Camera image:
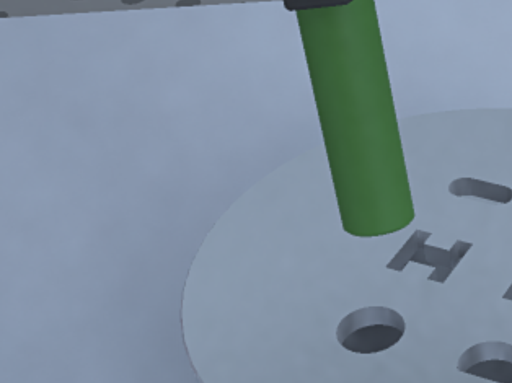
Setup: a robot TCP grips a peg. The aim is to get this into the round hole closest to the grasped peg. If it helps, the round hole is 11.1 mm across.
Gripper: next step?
Swing the peg's tail end 18° nearer to the camera, pivoting on its leading end. Shift the peg 4.2 mm to the left and 1.6 mm further from the camera. Then push it straight in.
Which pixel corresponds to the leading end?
(379, 224)
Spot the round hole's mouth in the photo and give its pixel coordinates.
(370, 329)
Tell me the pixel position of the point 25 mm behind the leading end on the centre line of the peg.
(345, 56)
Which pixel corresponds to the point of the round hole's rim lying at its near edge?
(374, 352)
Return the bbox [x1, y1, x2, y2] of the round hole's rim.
[336, 306, 405, 353]
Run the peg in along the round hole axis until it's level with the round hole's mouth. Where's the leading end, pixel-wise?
(398, 331)
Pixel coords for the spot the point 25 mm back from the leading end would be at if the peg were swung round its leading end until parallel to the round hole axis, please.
(354, 76)
